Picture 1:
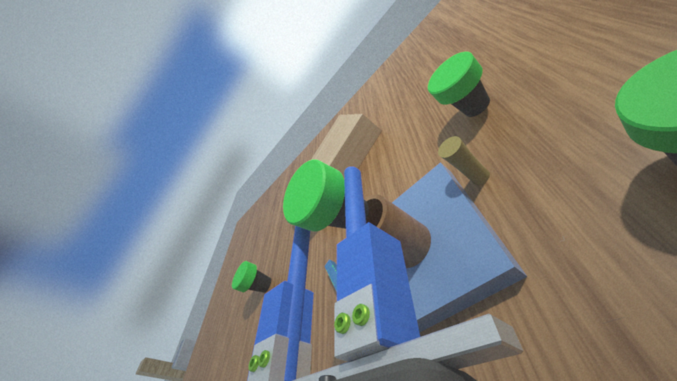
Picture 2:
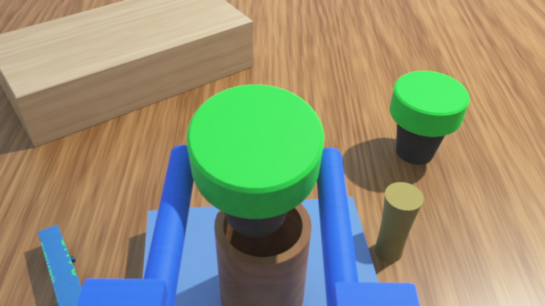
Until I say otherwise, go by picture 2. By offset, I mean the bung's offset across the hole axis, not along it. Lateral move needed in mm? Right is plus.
2.5 mm
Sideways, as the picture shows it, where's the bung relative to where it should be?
Too far left
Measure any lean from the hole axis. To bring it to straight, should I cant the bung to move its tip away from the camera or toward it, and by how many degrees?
Tip toward the camera, 11°
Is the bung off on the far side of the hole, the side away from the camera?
Yes
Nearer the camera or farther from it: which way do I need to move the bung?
Nearer the camera.
